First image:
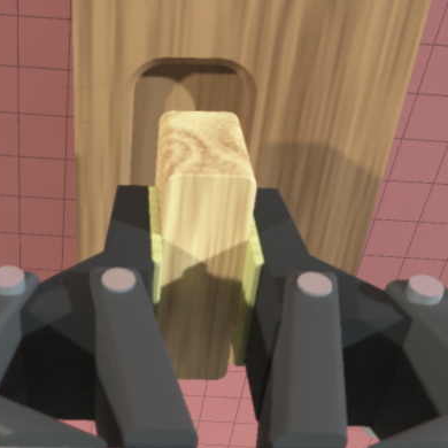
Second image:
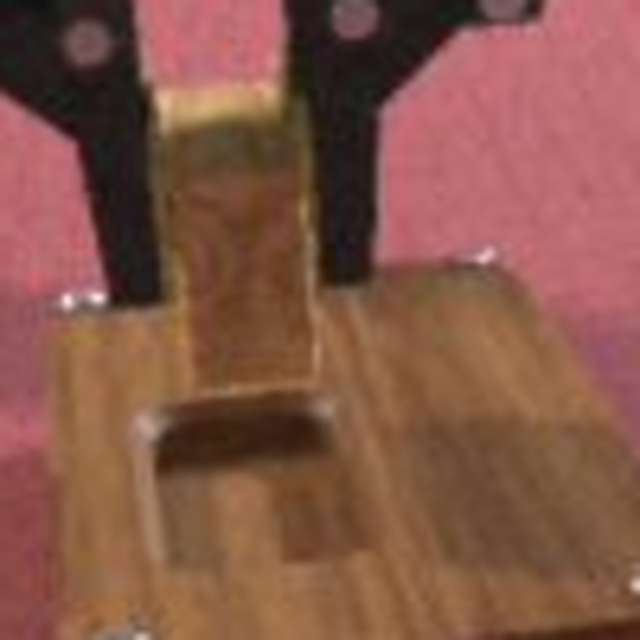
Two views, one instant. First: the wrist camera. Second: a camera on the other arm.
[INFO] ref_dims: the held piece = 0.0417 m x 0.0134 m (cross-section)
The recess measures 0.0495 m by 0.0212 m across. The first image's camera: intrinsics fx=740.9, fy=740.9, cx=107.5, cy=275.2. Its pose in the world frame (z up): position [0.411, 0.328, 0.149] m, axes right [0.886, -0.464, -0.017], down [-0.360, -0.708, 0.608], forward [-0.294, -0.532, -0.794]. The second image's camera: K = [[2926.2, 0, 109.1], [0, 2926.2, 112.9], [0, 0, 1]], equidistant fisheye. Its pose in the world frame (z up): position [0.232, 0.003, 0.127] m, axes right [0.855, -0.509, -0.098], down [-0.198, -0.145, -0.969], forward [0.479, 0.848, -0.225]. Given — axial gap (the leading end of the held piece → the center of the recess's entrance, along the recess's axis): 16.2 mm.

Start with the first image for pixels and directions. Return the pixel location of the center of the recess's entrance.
(182, 185)
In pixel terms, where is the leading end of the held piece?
(189, 216)
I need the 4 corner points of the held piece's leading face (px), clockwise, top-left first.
(160, 110), (240, 112), (214, 304), (148, 302)
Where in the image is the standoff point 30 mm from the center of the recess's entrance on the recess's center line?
(193, 274)
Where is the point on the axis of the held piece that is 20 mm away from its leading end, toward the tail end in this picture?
(198, 283)
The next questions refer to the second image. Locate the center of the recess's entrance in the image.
(253, 473)
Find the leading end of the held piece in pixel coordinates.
(239, 322)
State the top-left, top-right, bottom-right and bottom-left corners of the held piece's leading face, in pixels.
(166, 275), (282, 262), (322, 375), (190, 390)
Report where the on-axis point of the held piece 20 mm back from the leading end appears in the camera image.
(222, 141)
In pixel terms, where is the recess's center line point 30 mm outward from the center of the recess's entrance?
(229, 205)
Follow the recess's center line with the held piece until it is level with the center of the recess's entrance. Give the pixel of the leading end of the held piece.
(252, 464)
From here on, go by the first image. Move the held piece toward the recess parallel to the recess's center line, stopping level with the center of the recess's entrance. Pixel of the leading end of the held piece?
(184, 172)
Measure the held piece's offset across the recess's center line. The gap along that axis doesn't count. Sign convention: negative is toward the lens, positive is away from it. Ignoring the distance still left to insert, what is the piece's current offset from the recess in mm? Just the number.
-2.9
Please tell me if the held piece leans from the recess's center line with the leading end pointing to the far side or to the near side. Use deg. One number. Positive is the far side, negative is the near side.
0
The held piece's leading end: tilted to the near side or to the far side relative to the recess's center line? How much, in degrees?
0°
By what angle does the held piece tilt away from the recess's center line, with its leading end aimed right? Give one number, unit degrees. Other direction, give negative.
0
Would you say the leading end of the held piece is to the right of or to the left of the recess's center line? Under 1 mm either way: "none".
none
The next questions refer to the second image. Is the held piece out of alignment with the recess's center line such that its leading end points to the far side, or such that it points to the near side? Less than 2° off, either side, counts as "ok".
ok
